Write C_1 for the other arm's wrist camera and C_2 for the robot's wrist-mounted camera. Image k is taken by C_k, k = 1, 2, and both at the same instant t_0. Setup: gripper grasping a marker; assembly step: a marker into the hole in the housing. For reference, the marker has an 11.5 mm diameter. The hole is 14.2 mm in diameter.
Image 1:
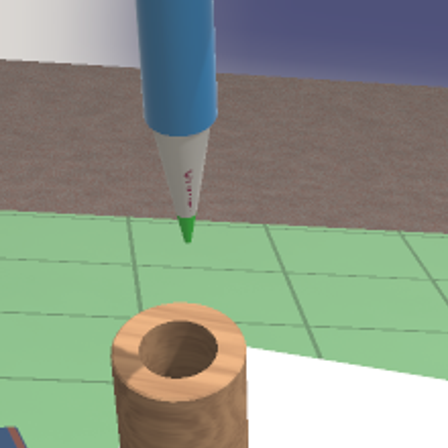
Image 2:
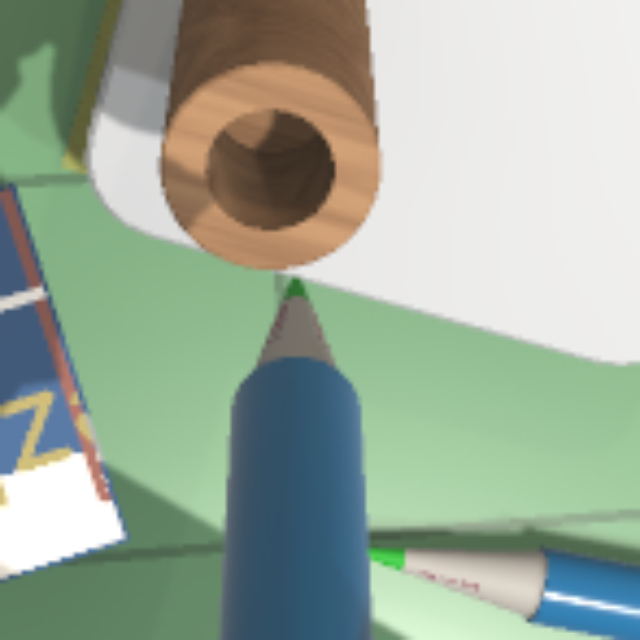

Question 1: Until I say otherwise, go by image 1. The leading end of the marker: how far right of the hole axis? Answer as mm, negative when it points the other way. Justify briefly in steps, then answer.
Leading end at [187, 241], hole at [178, 349]
Gap along the axis ≈ 26.6 mm
Pushed straight in, it lands at [194, 351]
Its miss has a component of 15.8 px right
Scale that way ≈ 5.61 px/mm
Offset = 15.8 / 5.61 = 2.8 mm
Answer: 2.8
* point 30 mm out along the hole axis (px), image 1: [169, 224]
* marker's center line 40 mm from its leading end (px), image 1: [176, 45]
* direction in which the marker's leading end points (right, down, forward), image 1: [0.03, 0.76, 0.65]
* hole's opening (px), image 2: [270, 170]
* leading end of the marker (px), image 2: [296, 282]
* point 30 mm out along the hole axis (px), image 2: [267, 289]
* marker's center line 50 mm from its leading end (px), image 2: [296, 553]
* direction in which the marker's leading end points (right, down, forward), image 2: [0.00, -0.51, 0.86]
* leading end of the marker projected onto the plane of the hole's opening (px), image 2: [296, 177]
